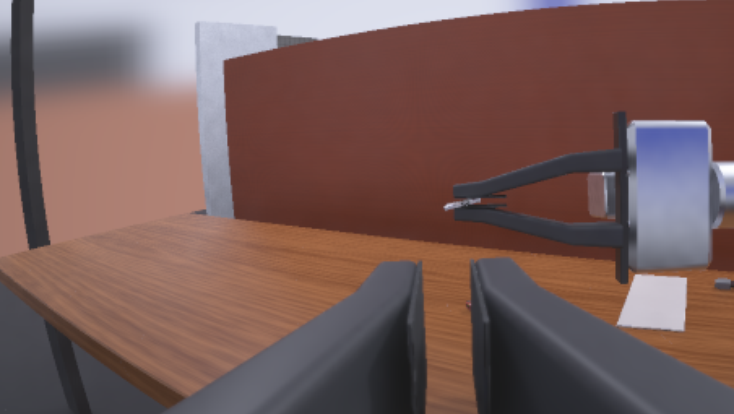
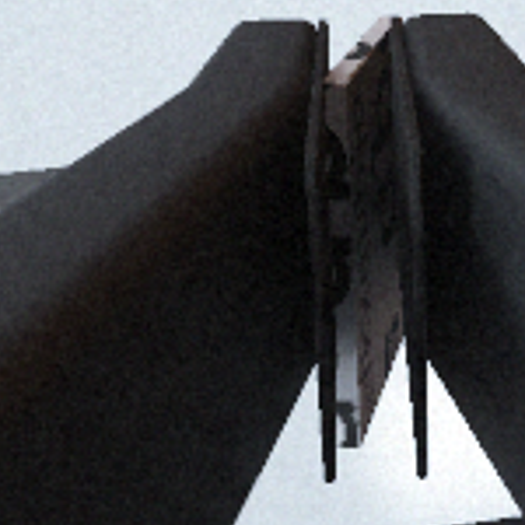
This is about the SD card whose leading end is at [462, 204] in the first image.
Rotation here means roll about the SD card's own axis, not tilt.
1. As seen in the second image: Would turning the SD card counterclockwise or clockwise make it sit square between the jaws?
counterclockwise
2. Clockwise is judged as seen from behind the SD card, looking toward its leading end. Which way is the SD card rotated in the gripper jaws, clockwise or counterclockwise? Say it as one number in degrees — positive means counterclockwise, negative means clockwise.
-13
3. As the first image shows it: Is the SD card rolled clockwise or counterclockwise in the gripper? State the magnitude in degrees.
counterclockwise, 13°
